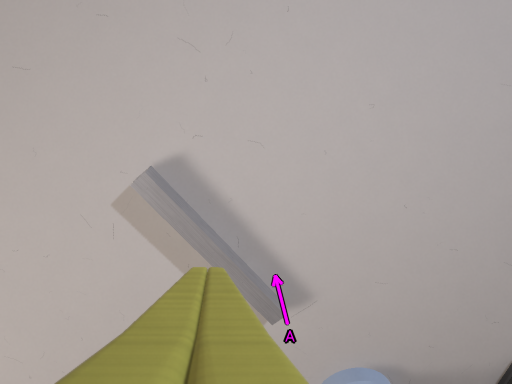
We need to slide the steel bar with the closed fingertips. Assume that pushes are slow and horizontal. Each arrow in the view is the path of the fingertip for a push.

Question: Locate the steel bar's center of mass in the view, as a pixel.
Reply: (215, 250)

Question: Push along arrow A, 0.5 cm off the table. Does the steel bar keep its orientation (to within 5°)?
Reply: No.
